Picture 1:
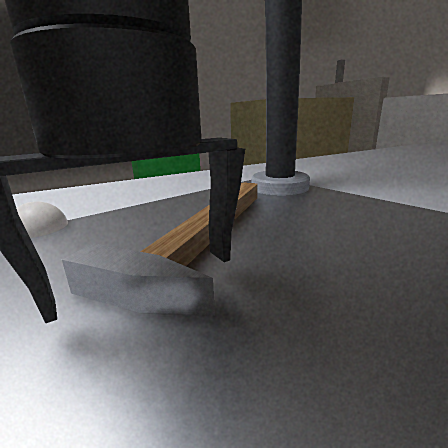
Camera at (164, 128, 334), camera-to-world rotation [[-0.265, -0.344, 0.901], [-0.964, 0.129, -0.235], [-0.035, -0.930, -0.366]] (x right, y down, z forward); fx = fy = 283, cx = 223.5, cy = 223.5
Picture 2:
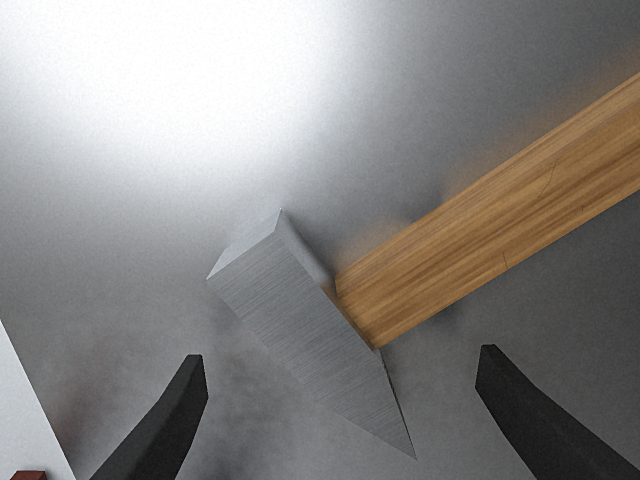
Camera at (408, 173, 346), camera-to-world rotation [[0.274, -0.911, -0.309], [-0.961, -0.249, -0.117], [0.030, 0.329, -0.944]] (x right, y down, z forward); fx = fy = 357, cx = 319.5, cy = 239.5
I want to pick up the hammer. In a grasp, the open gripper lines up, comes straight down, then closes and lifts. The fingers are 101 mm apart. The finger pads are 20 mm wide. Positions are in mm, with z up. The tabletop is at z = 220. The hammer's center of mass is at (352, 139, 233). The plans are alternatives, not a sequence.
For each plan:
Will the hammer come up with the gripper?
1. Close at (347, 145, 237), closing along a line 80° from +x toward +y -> Yes
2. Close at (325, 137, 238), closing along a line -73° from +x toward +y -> Yes
